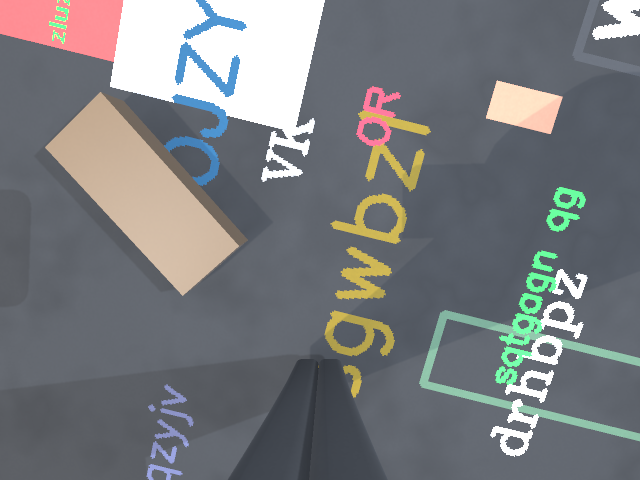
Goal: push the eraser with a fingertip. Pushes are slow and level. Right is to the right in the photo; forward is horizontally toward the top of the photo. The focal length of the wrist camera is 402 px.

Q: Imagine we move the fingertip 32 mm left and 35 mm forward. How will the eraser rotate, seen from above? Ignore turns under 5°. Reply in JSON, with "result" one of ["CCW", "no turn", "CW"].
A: {"result": "no turn"}
